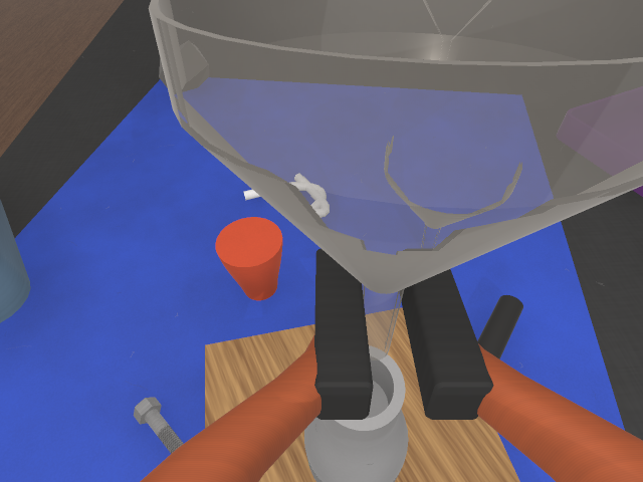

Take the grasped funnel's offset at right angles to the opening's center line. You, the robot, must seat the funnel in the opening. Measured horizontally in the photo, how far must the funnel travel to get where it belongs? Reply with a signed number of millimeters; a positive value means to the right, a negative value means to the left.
-1.7 mm

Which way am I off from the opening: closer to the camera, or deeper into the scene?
Deeper into the scene.

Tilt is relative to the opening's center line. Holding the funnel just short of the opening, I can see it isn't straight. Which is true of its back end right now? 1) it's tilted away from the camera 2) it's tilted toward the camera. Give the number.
1

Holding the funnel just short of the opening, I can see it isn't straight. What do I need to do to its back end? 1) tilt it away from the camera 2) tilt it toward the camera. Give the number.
2

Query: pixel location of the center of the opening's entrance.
(361, 384)

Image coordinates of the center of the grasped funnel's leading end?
(373, 346)

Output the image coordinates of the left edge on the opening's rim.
(329, 378)

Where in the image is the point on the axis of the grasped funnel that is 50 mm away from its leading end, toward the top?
(401, 142)

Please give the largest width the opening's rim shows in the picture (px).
66 px

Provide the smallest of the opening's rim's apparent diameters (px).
62 px

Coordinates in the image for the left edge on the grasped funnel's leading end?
(357, 344)

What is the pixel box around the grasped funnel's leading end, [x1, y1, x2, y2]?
[357, 334, 388, 360]

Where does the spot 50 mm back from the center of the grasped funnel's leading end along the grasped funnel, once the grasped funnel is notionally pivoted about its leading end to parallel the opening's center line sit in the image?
(398, 175)

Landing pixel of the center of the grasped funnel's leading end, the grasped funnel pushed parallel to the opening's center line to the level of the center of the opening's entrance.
(367, 383)
